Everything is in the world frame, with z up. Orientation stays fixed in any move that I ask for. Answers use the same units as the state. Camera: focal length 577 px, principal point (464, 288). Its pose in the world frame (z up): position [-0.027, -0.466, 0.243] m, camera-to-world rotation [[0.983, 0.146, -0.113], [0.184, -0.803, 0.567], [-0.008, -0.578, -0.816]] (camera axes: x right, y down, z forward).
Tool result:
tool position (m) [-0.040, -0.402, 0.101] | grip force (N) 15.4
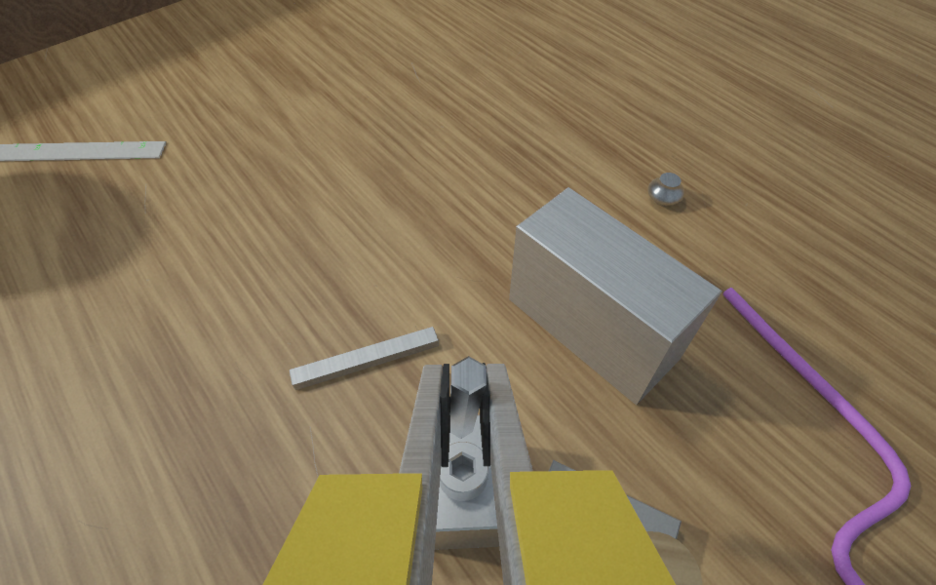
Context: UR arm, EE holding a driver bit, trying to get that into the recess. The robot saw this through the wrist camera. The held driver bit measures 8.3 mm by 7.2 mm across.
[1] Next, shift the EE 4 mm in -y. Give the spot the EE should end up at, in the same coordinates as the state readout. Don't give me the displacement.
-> [-0.040, -0.406, 0.101]
